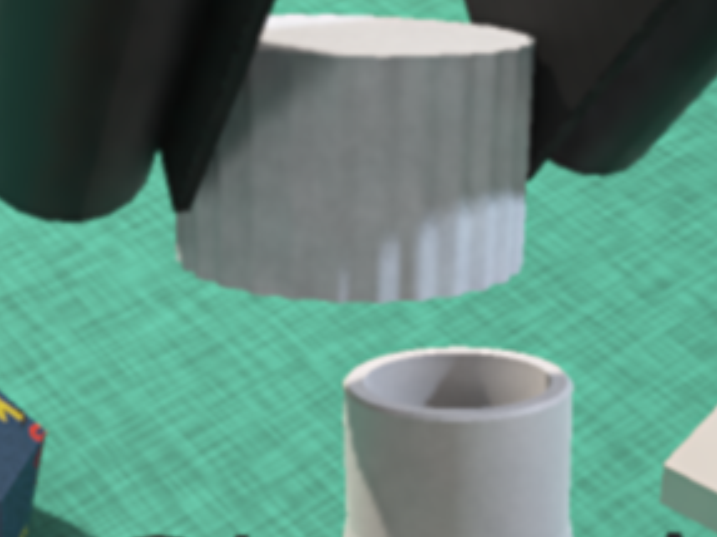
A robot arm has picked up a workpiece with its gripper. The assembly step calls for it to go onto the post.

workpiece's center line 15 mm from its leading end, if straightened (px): (344, 38)

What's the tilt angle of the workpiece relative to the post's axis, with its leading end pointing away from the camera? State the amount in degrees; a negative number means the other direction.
1

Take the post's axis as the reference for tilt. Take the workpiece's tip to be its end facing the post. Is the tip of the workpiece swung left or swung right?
It's swung left.

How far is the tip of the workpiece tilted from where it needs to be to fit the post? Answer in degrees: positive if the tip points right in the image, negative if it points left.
-2°
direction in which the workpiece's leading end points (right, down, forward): [-0.03, 0.93, 0.36]
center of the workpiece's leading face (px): (350, 256)
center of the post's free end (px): (457, 379)
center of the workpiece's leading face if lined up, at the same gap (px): (457, 233)
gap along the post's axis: 11.5 mm

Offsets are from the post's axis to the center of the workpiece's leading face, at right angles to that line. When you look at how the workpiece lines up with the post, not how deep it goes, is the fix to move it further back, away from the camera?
Yes

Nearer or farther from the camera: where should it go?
farther
